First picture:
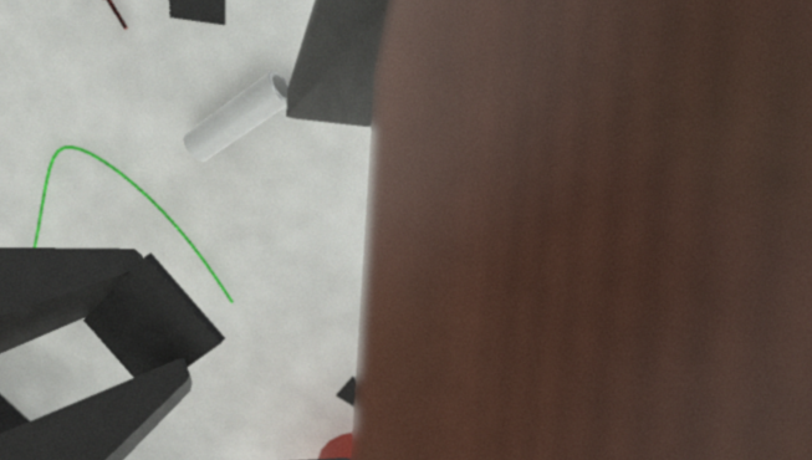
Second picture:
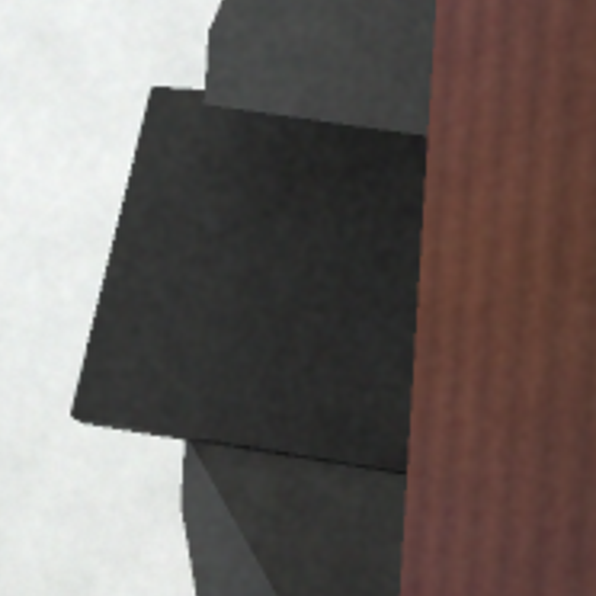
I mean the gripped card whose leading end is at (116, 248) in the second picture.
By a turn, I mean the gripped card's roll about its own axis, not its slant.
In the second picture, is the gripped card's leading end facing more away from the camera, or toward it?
Away
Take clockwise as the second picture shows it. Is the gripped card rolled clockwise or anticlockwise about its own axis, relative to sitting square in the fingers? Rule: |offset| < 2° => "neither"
Clockwise
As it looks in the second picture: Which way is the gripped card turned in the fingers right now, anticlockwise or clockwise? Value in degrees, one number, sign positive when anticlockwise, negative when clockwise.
-24
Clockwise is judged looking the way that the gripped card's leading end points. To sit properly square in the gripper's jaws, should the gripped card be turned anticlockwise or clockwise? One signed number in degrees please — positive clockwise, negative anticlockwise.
-24
